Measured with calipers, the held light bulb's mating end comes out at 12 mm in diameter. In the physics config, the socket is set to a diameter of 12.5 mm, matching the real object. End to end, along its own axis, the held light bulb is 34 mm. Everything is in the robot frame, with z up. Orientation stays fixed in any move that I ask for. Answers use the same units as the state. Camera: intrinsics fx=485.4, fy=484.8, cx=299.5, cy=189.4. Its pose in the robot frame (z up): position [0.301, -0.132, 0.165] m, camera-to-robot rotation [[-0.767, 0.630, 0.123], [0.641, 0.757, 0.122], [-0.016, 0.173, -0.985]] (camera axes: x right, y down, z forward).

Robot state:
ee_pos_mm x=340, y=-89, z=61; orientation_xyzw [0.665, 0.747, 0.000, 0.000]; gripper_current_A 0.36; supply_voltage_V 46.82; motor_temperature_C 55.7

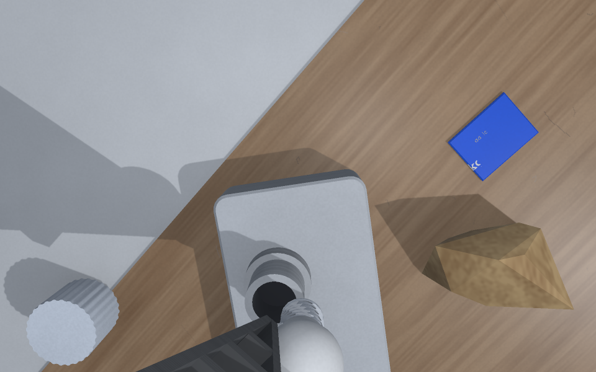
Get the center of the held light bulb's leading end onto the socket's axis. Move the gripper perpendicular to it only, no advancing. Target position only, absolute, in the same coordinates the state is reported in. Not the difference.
x=344, y=-97, z=61
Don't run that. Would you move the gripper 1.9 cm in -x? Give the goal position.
x=321, y=-89, z=61
